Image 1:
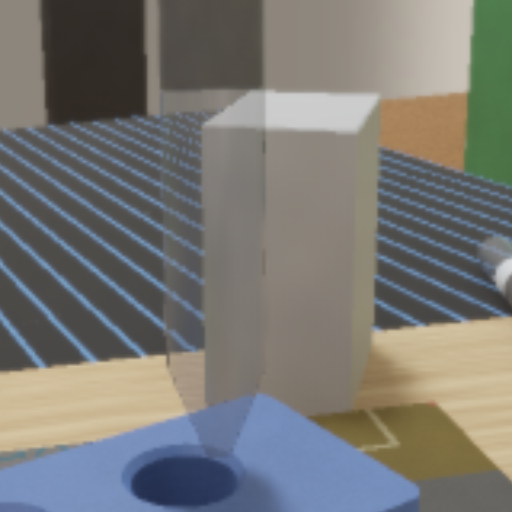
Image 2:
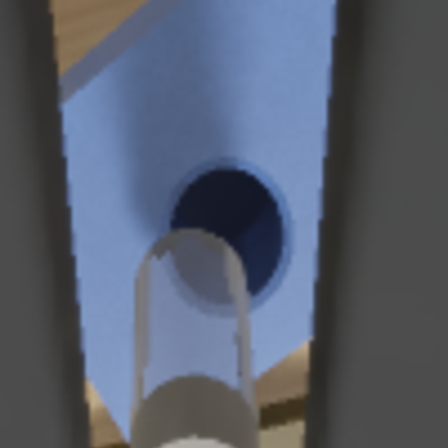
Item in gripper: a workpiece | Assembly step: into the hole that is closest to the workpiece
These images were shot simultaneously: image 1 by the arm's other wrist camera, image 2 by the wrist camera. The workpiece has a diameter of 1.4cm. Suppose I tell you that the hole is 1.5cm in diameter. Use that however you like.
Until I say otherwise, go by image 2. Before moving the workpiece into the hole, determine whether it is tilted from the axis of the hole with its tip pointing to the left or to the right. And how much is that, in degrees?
0 degrees
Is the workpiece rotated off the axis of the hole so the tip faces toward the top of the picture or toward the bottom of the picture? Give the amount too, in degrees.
up, 10 degrees
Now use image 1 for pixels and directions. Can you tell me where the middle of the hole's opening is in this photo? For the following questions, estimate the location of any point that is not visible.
[184, 474]
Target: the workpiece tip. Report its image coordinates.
[218, 454]
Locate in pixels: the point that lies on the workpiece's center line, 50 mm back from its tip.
[212, 93]
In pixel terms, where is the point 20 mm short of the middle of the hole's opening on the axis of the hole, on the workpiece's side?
[181, 340]
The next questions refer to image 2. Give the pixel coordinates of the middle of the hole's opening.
[226, 240]
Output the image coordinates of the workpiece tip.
[189, 250]
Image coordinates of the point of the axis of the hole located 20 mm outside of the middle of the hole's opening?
[230, 273]
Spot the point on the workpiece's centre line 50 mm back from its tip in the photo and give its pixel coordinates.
[194, 441]
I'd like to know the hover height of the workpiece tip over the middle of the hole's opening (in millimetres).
3 mm
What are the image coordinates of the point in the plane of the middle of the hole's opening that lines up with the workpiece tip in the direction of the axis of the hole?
[189, 246]
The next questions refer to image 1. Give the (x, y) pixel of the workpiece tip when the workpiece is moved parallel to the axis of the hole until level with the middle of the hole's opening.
[218, 471]
